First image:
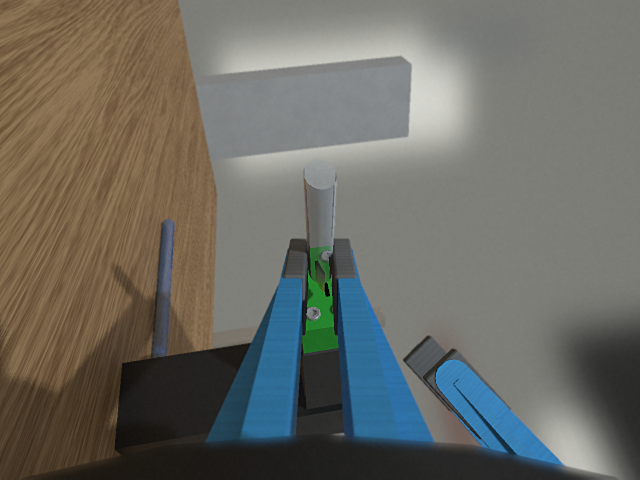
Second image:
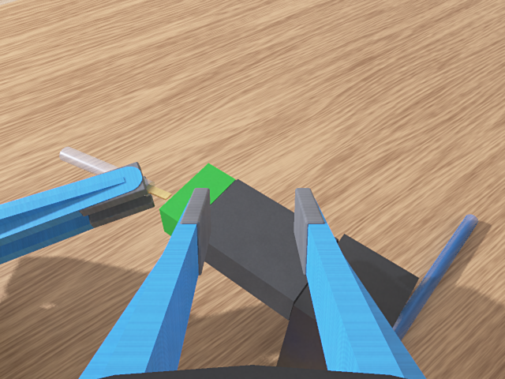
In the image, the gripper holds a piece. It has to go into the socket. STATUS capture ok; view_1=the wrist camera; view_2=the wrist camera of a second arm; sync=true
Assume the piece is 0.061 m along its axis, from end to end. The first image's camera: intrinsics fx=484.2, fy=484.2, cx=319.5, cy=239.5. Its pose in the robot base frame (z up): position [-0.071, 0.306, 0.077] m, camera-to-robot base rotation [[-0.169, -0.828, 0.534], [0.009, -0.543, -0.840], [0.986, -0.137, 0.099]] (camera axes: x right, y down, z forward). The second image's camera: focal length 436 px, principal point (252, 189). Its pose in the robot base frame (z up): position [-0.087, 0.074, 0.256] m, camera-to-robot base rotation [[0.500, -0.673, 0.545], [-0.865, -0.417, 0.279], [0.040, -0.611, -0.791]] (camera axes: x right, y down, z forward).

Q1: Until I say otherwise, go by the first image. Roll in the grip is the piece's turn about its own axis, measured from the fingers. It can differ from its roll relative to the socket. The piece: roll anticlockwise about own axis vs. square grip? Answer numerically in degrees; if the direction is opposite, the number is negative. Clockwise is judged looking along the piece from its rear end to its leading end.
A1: 27.1
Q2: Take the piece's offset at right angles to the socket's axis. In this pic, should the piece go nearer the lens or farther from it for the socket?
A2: Farther
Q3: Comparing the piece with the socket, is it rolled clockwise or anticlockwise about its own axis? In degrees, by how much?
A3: 17.4° anticlockwise
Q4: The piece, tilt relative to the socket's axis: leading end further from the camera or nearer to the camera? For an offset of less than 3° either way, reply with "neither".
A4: further
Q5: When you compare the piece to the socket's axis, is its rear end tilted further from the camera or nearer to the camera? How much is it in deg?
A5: 10.2° nearer
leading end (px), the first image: (319, 285)
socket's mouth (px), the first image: (326, 289)
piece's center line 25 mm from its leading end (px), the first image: (319, 250)
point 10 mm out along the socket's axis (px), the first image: (326, 273)
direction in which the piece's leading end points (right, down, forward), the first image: [0.00, 0.48, 0.88]
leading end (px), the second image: (168, 197)
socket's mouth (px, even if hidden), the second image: (183, 197)
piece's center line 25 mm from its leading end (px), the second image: (124, 178)
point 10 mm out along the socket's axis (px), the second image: (166, 187)
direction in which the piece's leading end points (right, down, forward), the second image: [0.90, 0.35, -0.26]
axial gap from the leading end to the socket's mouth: 7 mm
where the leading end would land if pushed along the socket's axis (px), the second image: (180, 204)
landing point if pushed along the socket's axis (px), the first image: (320, 296)
